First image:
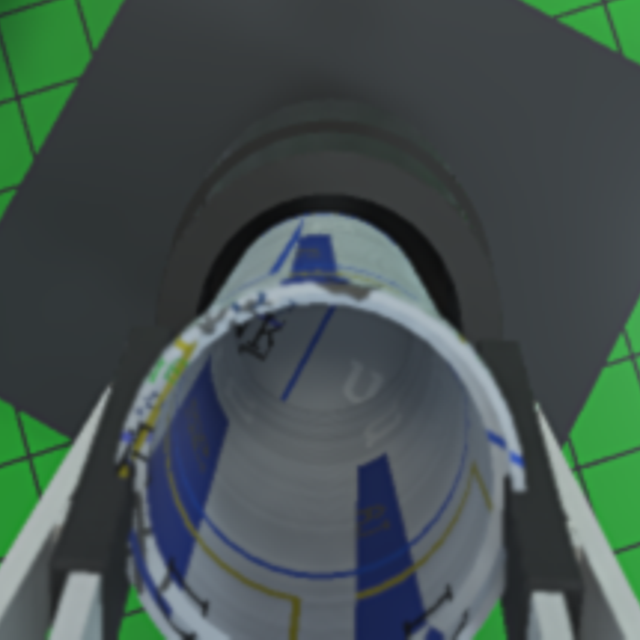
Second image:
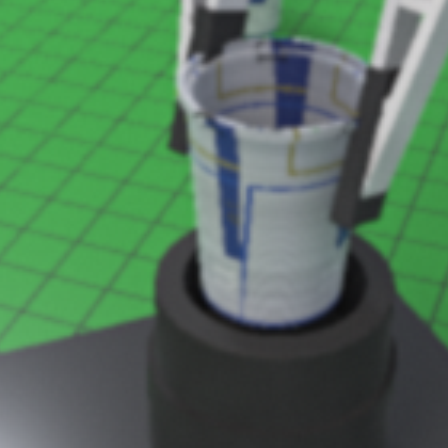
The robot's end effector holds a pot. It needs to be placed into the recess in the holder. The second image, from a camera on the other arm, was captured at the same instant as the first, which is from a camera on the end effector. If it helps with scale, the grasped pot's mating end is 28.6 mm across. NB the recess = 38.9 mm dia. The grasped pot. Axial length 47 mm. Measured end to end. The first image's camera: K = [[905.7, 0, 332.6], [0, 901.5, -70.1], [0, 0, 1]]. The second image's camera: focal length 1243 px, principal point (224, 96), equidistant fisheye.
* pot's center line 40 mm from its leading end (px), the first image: (320, 452)
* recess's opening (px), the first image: (328, 329)
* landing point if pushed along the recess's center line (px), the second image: (271, 284)
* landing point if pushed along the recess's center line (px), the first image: (324, 312)
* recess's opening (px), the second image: (275, 277)
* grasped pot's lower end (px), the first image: (324, 313)
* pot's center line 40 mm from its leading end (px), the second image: (277, 115)
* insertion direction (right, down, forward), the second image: [-0.01, 0.88, 0.48]
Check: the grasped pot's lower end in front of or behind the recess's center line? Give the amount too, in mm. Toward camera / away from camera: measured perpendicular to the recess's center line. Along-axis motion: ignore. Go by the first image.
in front, 2 mm
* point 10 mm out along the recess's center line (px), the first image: (328, 356)
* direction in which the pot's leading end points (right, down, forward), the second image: [-0.01, 0.88, 0.47]
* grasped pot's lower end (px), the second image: (271, 283)
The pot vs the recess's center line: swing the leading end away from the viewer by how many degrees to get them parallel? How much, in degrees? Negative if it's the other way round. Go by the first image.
0
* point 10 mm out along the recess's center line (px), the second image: (277, 238)
